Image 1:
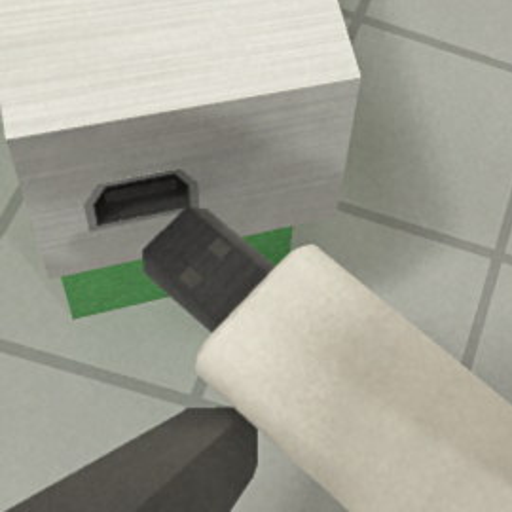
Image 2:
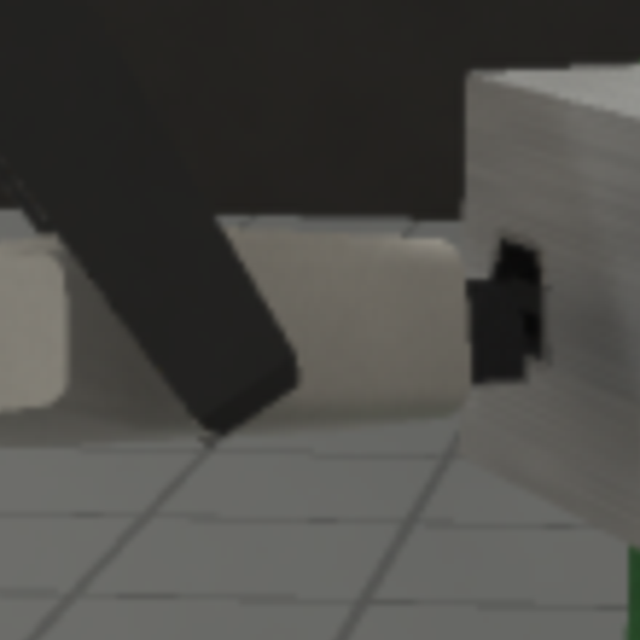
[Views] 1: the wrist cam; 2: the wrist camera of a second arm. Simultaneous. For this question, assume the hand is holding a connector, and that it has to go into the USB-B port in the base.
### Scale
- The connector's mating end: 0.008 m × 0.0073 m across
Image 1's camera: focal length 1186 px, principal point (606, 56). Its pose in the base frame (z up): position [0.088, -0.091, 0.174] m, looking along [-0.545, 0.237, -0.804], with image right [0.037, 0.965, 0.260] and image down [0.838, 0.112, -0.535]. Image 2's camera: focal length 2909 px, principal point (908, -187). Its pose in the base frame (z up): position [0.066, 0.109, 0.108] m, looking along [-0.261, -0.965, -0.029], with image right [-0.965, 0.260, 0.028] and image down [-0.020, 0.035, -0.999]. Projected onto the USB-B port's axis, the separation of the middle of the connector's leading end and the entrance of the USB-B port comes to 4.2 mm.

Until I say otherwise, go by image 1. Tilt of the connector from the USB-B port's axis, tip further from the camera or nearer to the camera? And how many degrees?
further, 10°
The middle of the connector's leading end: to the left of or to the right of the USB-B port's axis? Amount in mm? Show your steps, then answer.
Tip at (176, 241), USB-B port at (142, 198)
Gap along the axis ≈ 4.2 mm
Pushed straight in, it lands at (168, 202)
Its miss has a component of 24.4 px to the right
Scale that way ≈ 11.23 px/mm
Offset = 24.4 / 11.23 = 2.2 mm
Answer: right, 2.2 mm
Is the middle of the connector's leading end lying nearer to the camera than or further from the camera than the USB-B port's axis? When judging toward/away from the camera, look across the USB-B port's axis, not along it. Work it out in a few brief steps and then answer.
Image 1: tip at (176, 241), USB-B port at (142, 198)
Image 2: tip at (479, 336), USB-B port at (518, 297)
Let g be the gap along the axis, d the offset away from image 1's camera, and s the offset to the right in image 1
s ≈ 2.2 mm
In image 1 it looks 4.7 mm out along the axis: 0.9 g + 0.44 d = 4.7
In image 2 it looks 2.5 mm across the axis (down is positive): 0.98 d + 0.18 s = 2.5
Solving: g = 4.2 mm, d = 2.1 mm
Answer: further
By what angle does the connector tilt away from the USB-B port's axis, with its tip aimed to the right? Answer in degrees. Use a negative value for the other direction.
-30
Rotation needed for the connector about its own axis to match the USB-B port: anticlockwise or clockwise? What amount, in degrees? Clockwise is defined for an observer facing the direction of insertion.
clockwise, 16°
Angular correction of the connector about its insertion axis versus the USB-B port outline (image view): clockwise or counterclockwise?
clockwise
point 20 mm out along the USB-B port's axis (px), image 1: (182, 400)
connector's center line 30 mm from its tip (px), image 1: (408, 439)
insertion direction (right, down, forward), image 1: [-0.35, -0.83, 0.44]
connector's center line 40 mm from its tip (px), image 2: (112, 336)
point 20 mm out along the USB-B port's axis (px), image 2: (260, 322)
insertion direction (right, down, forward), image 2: [0.83, 0.01, 0.56]
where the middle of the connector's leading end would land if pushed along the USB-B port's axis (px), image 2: (531, 331)
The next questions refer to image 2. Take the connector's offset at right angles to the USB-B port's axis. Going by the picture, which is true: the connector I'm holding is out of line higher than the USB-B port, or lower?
lower
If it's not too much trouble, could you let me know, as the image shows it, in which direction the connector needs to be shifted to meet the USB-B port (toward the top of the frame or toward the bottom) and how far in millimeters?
Toward the top of the frame, 2.5 mm
